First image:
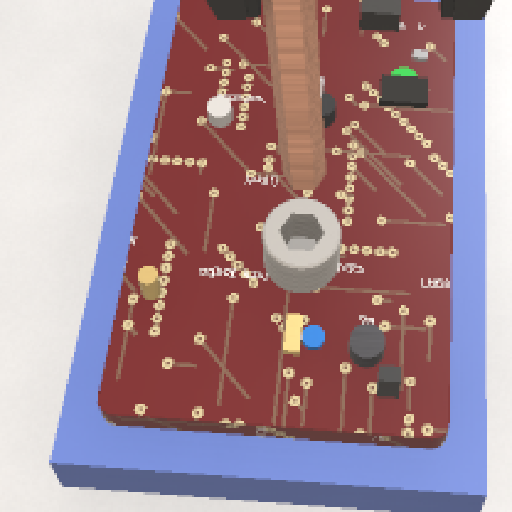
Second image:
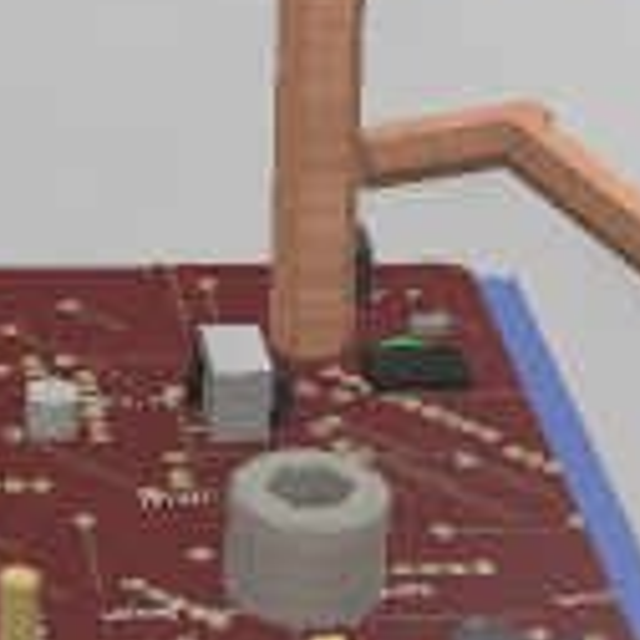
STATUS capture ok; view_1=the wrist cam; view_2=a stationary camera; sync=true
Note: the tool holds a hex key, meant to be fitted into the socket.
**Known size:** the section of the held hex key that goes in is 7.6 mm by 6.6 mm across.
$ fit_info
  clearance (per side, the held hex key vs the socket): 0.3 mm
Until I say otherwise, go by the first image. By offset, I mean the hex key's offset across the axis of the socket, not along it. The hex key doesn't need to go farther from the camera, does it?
No, it doesn't.

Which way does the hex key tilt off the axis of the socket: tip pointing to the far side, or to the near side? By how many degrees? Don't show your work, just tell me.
0 degrees

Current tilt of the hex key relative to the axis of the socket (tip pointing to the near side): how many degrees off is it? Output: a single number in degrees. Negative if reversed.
0

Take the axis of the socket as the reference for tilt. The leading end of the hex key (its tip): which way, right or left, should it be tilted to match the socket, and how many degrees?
Left, 3°

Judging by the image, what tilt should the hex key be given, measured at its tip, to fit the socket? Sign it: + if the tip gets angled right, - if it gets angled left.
-3°

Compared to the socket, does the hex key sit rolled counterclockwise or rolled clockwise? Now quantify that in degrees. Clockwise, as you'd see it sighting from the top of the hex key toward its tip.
counterclockwise, 3 degrees
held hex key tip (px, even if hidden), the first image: [304, 174]
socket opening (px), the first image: [301, 231]
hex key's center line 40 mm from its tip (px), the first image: [292, 35]
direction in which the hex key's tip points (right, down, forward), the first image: [0.01, 0.63, 0.78]
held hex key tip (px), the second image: [311, 343]
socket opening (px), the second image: [310, 486]
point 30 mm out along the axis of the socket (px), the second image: [335, 177]
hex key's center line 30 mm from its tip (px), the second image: [320, 31]
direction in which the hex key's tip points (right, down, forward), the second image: [-0.01, 0.92, 0.40]
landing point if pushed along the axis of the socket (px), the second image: [302, 458]
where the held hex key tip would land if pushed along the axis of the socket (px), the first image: [304, 207]
